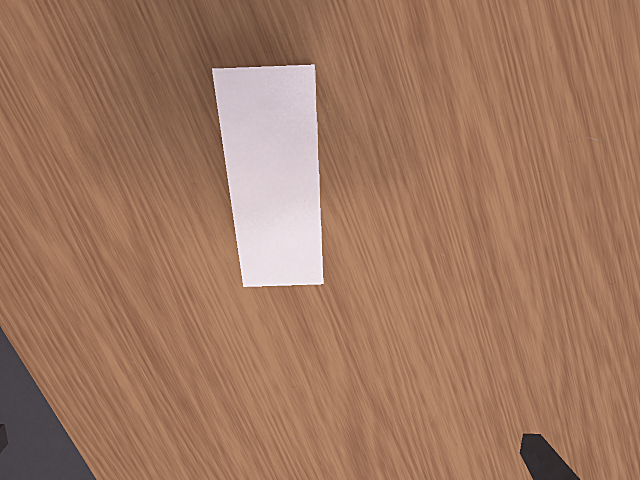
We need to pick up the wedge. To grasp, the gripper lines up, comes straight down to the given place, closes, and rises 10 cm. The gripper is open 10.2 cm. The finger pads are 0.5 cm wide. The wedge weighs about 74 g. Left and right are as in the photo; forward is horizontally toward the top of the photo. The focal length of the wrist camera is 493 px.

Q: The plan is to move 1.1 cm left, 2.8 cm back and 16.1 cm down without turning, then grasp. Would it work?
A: No
